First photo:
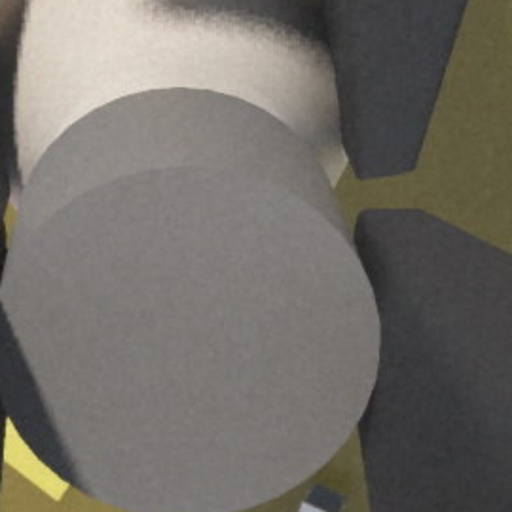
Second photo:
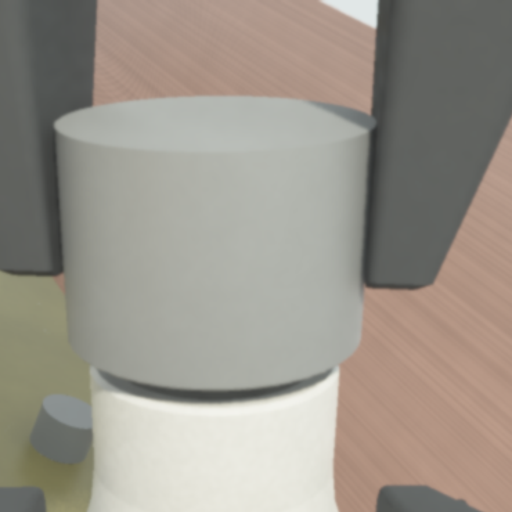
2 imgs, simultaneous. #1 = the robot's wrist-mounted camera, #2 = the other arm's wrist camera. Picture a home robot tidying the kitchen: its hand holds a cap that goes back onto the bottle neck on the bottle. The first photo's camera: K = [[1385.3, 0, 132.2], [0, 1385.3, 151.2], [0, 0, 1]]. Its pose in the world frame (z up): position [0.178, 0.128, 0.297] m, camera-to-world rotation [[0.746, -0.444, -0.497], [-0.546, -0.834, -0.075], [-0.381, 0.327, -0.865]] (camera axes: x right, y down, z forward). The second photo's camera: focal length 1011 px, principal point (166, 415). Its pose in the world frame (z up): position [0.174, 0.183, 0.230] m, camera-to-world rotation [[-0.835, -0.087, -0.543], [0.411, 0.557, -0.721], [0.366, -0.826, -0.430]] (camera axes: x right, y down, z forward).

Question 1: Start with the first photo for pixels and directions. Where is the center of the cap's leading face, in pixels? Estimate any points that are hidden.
(177, 243)

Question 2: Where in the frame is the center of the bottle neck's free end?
(175, 231)

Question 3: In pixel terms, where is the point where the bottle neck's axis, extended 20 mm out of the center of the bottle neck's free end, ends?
(182, 335)

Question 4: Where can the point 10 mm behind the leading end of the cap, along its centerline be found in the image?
(181, 293)

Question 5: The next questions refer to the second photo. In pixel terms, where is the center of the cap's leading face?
(213, 332)

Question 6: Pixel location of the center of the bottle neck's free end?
(213, 357)

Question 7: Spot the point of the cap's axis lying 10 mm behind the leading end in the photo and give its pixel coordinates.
(213, 229)

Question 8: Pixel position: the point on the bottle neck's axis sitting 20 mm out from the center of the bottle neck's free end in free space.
(215, 146)

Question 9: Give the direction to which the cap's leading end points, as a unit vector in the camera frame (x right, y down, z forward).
[0.02, 0.90, 0.43]

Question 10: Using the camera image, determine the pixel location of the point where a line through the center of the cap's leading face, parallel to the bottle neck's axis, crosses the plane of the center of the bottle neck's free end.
(212, 357)

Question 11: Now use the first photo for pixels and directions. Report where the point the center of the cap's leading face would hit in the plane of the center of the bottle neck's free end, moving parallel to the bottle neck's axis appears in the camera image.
(176, 232)

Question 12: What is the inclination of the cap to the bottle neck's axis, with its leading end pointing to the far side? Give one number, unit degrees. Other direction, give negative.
0.2

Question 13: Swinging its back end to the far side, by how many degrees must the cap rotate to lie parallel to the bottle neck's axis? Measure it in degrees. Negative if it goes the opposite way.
0.2
